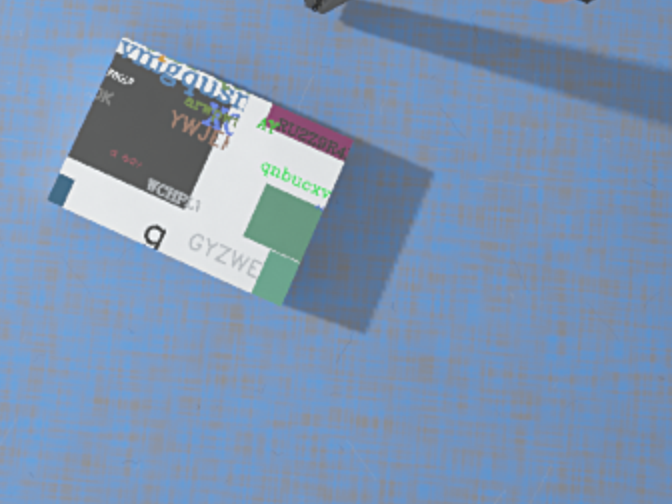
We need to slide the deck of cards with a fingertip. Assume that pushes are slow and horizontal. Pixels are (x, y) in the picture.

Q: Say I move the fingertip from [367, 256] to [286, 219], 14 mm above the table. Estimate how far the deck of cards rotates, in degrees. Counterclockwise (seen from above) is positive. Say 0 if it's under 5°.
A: 0
